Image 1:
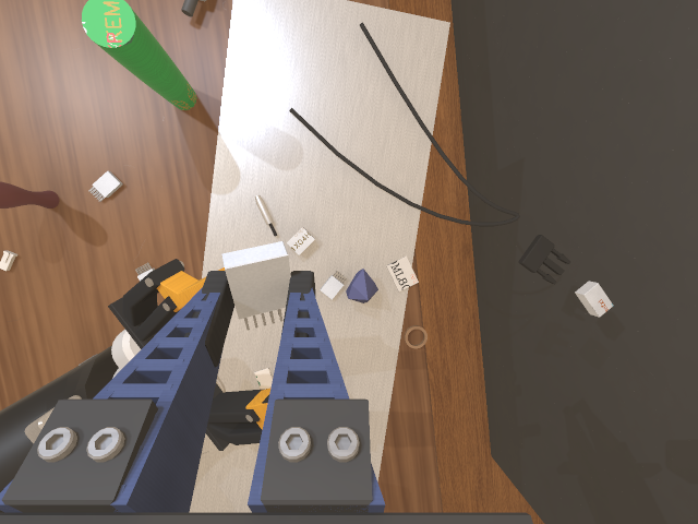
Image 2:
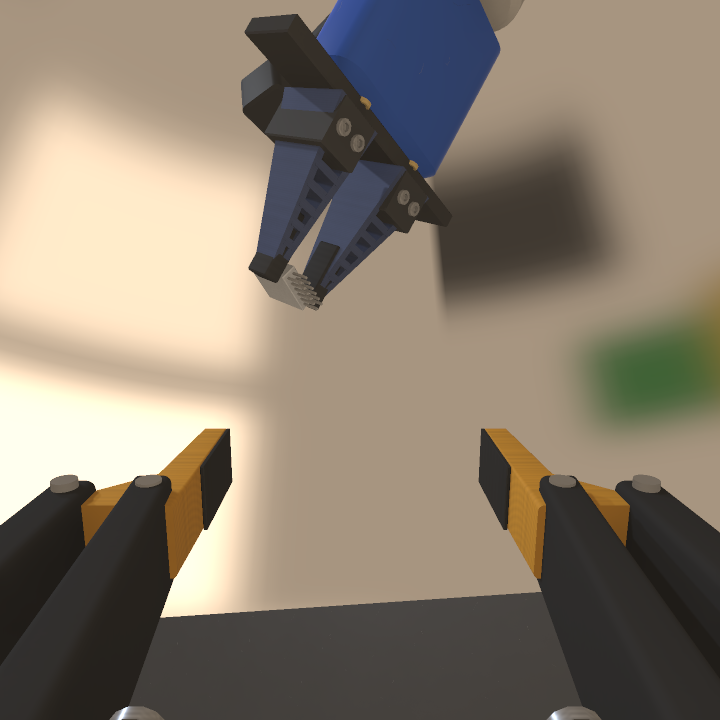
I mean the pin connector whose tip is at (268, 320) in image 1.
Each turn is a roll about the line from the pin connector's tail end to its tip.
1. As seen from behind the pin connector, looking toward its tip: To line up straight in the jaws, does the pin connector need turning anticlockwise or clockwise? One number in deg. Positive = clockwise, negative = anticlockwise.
20

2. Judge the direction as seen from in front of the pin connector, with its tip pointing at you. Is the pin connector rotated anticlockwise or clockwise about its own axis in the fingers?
Clockwise

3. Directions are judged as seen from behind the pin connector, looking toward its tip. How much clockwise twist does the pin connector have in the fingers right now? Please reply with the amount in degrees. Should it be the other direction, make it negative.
-20

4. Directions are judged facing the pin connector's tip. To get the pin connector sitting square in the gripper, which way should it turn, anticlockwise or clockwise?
Anticlockwise
